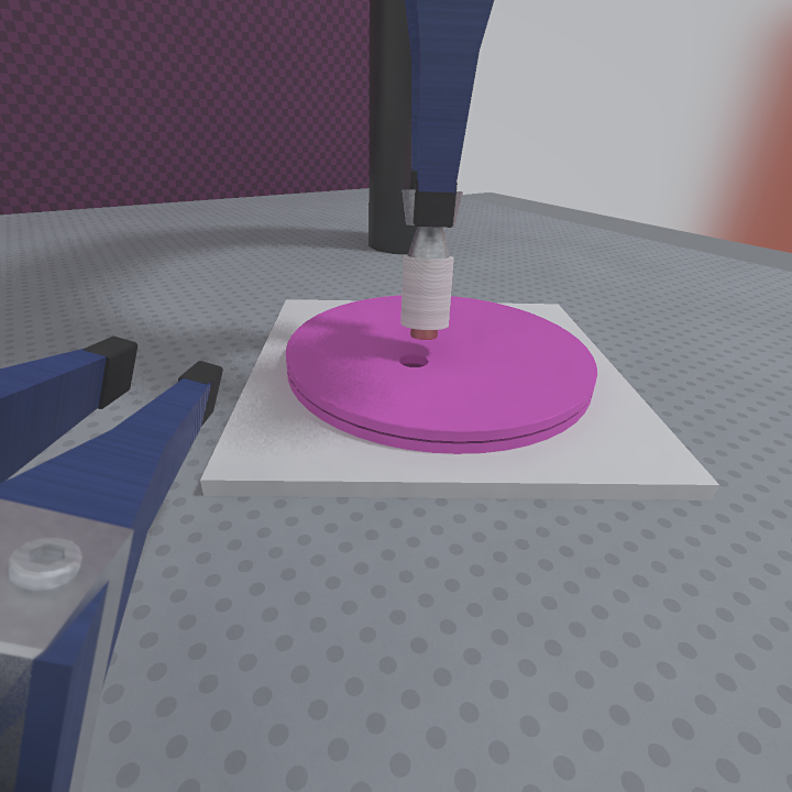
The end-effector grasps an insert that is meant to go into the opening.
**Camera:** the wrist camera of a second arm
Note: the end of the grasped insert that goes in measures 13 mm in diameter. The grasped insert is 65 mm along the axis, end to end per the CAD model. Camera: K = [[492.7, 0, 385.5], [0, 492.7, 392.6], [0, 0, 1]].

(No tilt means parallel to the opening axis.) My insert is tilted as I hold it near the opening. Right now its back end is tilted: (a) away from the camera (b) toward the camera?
a
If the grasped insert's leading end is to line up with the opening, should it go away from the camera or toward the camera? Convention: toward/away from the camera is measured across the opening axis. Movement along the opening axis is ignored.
Toward
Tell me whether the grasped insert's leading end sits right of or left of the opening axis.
Right
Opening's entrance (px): (413, 360)
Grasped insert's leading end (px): (423, 336)
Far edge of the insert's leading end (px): (423, 333)
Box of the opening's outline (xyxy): [399, 354, 428, 367]
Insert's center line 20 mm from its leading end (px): (426, 294)
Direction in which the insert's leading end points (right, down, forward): [-0.03, 0.93, 0.36]
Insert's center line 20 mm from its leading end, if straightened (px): (426, 296)
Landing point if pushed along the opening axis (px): (422, 354)
